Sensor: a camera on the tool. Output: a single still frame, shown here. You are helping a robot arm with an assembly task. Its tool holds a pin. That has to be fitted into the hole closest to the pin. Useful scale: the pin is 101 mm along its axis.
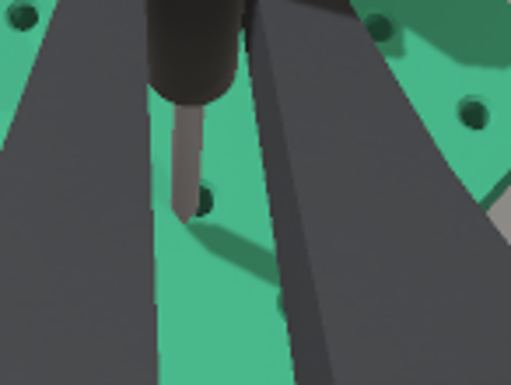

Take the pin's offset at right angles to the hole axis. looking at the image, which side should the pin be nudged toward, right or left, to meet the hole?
right

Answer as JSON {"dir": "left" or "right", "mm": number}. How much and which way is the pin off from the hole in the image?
{"dir": "left", "mm": 2}

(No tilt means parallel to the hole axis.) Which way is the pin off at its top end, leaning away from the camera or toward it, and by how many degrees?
Away from the camera, 8°

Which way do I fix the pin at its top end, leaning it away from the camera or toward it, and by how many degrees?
Toward the camera, 8°

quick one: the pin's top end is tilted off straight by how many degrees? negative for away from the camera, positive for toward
-8°

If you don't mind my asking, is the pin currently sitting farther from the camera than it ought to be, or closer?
closer
